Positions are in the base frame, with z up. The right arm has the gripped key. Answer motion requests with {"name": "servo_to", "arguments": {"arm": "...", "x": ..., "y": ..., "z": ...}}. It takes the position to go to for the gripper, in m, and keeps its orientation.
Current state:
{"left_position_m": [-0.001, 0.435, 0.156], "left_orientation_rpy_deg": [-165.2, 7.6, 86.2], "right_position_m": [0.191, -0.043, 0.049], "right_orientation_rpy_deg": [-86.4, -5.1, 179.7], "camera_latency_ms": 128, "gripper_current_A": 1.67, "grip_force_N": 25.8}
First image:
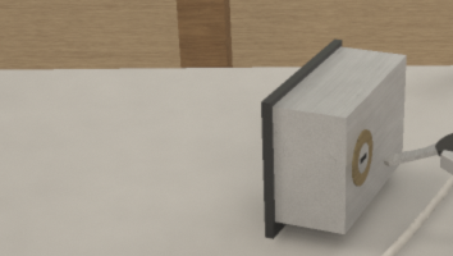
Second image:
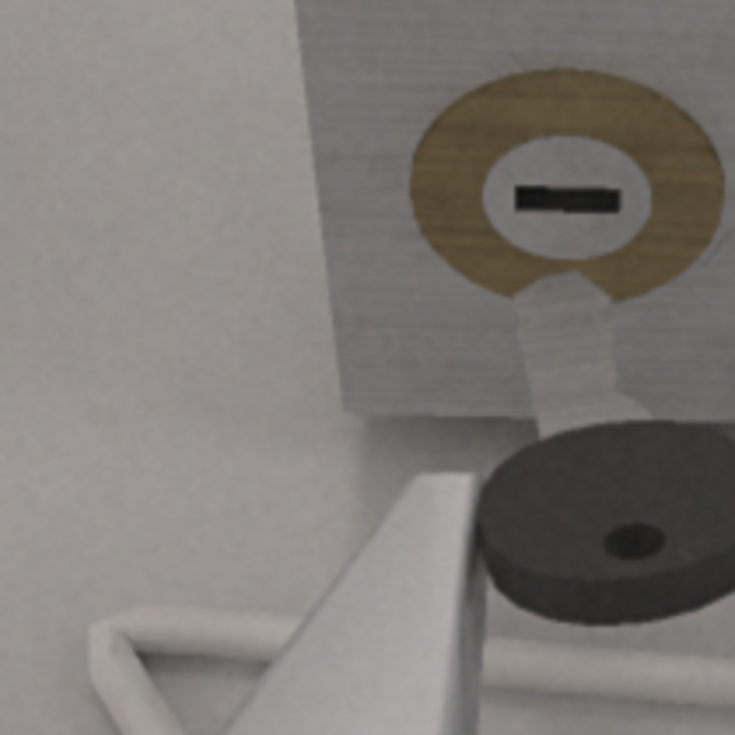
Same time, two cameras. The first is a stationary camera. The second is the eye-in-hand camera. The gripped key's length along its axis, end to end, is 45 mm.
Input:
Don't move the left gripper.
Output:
{"name": "servo_to", "arguments": {"arm": "left", "x": -0.001, "y": 0.435, "z": 0.156}}
